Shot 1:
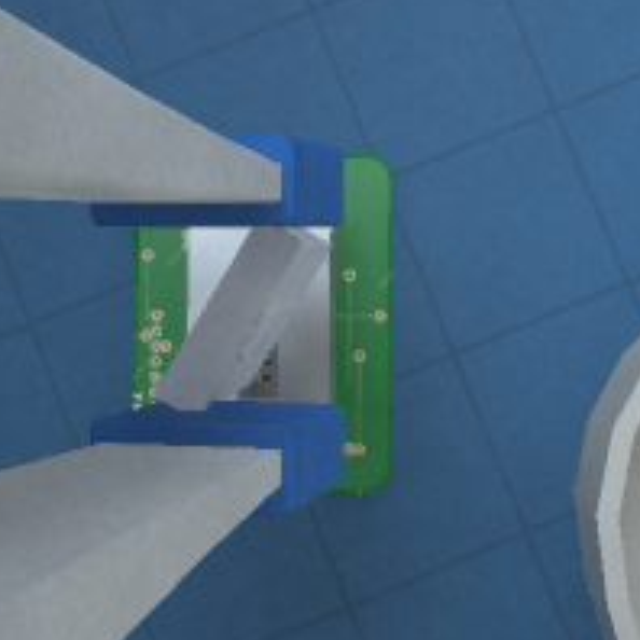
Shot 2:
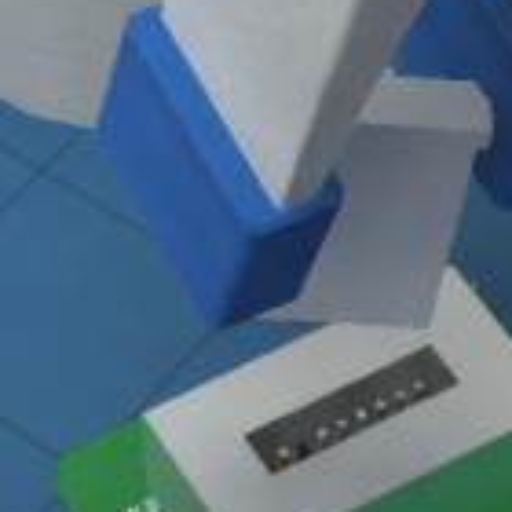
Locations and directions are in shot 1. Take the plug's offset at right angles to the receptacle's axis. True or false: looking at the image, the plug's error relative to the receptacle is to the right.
True
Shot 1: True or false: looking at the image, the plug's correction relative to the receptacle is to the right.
False
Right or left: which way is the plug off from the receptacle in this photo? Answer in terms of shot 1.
It's off to the right.
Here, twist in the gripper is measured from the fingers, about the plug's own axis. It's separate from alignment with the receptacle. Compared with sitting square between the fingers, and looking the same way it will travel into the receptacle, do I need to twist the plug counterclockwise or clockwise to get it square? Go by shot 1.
counterclockwise
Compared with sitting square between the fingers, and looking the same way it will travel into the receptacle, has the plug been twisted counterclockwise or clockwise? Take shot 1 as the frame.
clockwise
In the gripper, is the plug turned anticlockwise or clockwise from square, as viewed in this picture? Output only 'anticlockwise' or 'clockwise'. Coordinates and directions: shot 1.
clockwise
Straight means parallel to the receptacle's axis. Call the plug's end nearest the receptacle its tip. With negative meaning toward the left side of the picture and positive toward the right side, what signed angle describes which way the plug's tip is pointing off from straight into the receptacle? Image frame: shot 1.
+3°
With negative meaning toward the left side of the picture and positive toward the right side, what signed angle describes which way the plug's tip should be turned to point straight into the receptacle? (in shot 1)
-3°
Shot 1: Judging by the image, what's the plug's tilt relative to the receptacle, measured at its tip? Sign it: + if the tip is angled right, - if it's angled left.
3°
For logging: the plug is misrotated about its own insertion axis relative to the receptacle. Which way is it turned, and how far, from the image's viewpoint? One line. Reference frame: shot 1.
clockwise 31 degrees
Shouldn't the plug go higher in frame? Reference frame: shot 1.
No
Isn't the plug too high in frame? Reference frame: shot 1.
Yes
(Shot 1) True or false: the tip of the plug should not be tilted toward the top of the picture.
True
